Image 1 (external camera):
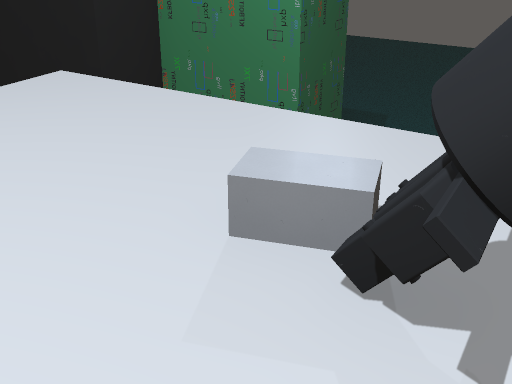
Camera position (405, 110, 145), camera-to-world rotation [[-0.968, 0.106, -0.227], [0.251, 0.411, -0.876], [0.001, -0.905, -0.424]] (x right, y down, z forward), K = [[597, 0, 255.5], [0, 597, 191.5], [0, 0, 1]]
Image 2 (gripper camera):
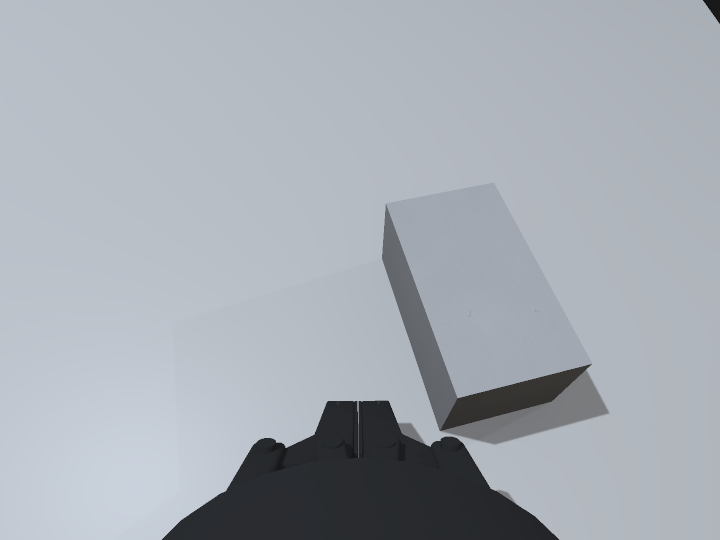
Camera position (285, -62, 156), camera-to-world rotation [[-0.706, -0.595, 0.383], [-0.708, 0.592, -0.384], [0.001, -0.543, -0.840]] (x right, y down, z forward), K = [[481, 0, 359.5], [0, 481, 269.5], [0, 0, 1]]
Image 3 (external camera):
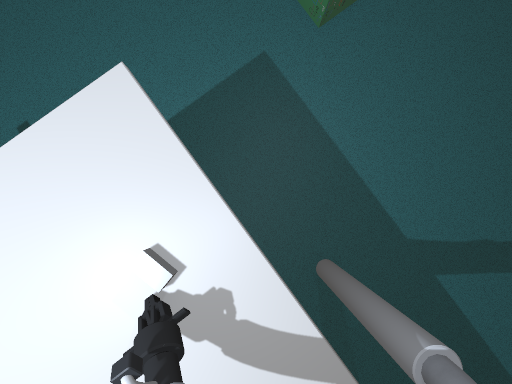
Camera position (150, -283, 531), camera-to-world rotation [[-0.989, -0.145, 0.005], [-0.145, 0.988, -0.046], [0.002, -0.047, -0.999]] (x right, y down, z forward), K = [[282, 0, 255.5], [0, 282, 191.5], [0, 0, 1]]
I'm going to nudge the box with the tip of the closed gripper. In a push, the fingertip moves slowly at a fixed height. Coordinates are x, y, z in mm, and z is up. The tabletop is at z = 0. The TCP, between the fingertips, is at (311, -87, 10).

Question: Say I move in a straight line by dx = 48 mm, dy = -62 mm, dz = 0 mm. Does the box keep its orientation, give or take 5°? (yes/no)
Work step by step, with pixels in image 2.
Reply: The push goes from (358, 432) to (386, 225).
In image 2, it goes mostly up.
The center of mass is at (467, 301). Projected to the push's height, it's at (464, 310).
The push's line passes left of the center of mass.
Pushing up, left of the center of mass, turns it clockwise.
Answer: no

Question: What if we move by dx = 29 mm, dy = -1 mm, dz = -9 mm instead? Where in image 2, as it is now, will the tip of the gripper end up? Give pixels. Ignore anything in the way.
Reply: (299, 373)
